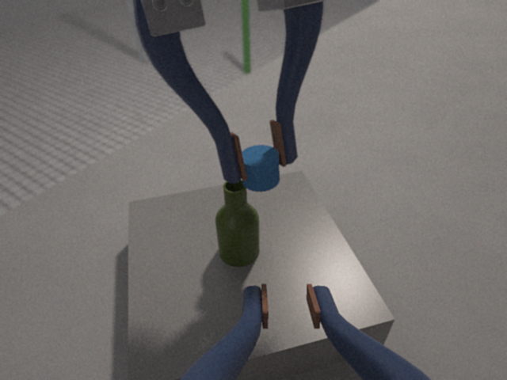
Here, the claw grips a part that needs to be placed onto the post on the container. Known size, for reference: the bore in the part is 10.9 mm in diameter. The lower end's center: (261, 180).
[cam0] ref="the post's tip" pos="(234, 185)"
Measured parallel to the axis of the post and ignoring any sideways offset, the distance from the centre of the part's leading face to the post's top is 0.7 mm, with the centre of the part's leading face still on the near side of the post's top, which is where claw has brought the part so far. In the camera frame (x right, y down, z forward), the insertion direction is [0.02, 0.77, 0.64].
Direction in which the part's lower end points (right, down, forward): [0.09, 0.78, 0.62]
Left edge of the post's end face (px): (222, 186)
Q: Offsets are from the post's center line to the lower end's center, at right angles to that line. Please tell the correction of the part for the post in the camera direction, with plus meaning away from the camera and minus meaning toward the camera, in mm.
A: -2.2 mm
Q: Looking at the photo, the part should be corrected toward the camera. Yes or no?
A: Yes
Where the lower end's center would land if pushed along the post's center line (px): (261, 181)
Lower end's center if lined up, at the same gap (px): (234, 184)
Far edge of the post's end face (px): (234, 178)
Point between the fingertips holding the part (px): (262, 171)
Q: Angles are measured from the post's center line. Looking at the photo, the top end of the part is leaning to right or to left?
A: left
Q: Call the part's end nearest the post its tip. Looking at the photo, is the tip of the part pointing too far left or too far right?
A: It's pointing too far right.
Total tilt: 4 degrees
